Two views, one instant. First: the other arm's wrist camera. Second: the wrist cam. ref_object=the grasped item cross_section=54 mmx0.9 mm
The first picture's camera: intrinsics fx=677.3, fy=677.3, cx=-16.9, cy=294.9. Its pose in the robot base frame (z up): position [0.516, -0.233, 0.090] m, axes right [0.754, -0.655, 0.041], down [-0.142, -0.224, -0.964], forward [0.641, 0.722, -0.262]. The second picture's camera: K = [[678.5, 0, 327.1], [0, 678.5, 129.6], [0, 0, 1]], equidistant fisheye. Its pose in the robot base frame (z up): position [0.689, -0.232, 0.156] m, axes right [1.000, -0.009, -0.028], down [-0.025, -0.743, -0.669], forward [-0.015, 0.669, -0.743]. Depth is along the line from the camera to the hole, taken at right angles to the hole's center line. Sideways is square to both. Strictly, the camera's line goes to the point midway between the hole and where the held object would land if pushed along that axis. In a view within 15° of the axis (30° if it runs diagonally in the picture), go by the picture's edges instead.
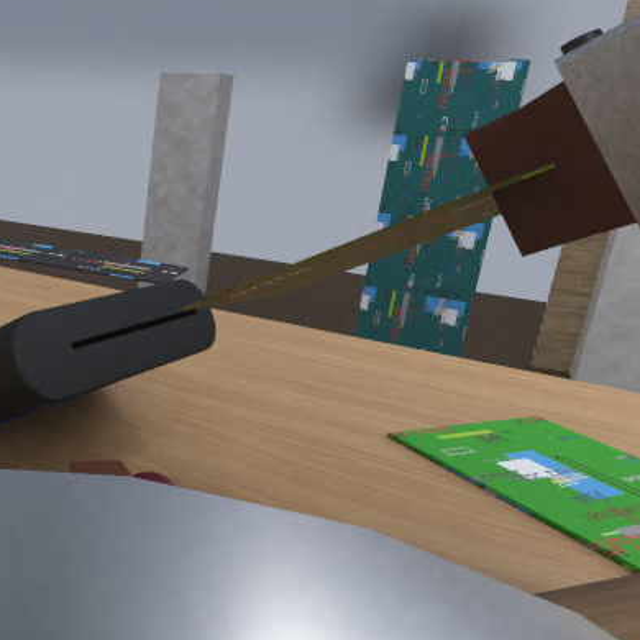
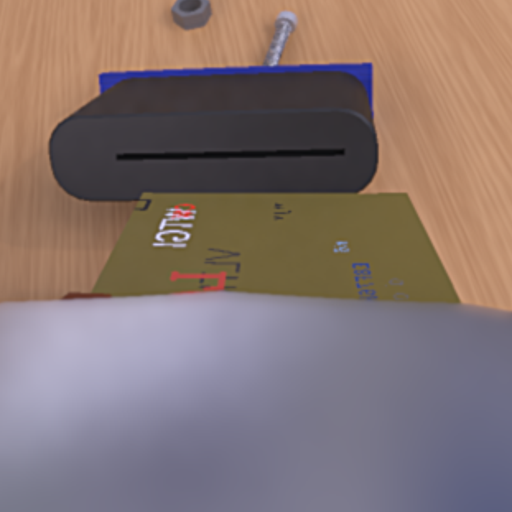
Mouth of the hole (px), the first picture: [140, 326]
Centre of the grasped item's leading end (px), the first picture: [236, 300]
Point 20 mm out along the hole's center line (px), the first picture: [201, 303]
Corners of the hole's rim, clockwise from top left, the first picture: [72, 342], [194, 308], [196, 313], [74, 349]
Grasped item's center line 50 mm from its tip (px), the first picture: [454, 218]
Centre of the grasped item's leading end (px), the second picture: [274, 195]
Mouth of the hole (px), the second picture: [227, 154]
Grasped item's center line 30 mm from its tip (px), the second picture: [273, 261]
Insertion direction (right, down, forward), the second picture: [0.01, -0.27, 0.96]
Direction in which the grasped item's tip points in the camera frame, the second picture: [-0.07, -0.26, 0.96]
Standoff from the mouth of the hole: 22 mm
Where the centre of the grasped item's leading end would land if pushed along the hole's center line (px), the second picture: [282, 161]
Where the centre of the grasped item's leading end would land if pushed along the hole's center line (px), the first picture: [170, 325]

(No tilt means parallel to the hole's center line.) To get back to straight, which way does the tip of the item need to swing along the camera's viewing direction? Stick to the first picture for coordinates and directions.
Away from the camera

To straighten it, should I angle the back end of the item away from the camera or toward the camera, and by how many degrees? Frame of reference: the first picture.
Toward the camera, 4 degrees

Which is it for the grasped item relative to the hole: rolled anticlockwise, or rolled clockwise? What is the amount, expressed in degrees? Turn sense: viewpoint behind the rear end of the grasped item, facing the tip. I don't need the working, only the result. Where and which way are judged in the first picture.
Clockwise, 3°

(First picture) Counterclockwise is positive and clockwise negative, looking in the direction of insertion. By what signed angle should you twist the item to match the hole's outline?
+3°

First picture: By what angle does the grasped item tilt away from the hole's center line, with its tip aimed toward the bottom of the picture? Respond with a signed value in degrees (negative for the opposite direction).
0

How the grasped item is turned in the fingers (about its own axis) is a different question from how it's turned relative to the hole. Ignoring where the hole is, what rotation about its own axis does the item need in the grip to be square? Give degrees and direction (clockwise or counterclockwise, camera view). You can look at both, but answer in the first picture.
3° counterclockwise

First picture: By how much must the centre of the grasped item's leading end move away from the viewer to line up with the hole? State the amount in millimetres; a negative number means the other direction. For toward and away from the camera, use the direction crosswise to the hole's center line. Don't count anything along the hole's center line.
-13

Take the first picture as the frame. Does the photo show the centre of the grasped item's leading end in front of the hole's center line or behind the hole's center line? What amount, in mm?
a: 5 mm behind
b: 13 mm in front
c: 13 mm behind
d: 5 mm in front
c

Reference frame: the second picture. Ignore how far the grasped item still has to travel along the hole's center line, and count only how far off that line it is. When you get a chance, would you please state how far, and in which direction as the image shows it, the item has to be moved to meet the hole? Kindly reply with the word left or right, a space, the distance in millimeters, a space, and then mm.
left 13 mm

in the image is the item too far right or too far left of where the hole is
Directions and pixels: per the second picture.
too far right

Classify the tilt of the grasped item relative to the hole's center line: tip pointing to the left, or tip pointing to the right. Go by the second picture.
Left

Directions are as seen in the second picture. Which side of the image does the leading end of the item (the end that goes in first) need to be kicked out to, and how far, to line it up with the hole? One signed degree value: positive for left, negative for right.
-4°
